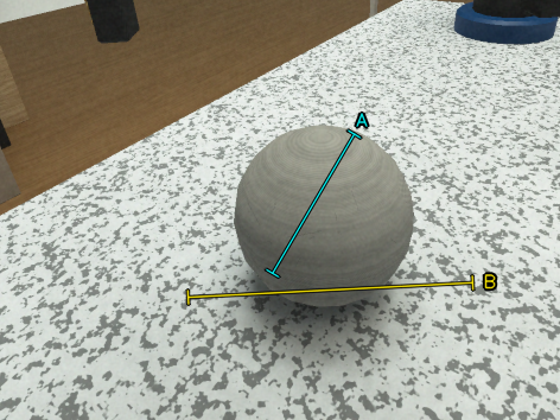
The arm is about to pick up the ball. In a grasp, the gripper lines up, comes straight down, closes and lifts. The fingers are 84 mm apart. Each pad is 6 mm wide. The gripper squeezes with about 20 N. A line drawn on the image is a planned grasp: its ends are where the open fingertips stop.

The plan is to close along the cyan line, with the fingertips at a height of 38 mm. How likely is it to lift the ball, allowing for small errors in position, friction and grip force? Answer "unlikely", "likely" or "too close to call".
likely
